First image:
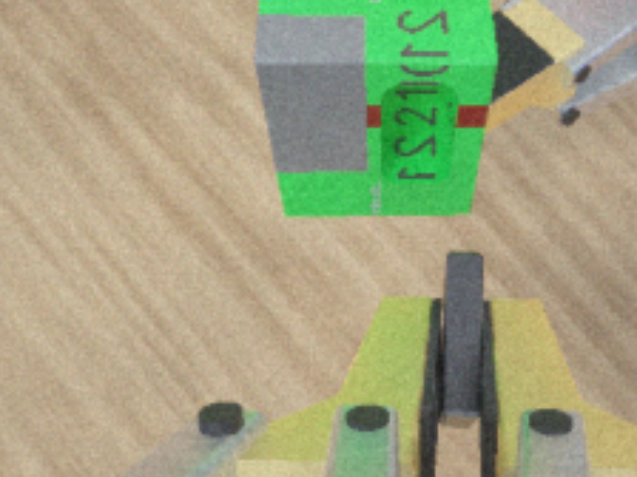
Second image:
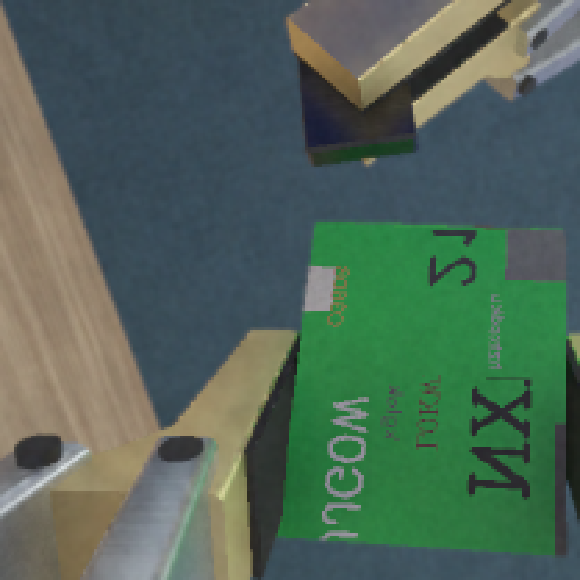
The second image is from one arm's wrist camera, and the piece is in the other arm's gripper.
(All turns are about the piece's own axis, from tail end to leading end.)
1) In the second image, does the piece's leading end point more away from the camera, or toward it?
toward

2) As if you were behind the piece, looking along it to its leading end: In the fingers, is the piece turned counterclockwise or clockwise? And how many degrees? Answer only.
3° clockwise
